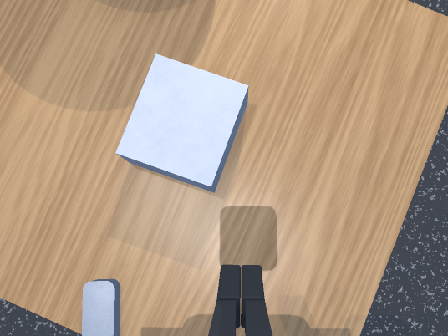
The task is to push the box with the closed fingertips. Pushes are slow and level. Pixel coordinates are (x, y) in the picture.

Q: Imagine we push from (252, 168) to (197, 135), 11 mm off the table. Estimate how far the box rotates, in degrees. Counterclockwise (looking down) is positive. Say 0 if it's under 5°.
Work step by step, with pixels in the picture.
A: In the picture, it goes mostly left.
The center of mass is at (186, 126).
The push's line passes through the center of mass.
Pushing left, through the center of mass, slides it with almost no turn.
Answer: 0
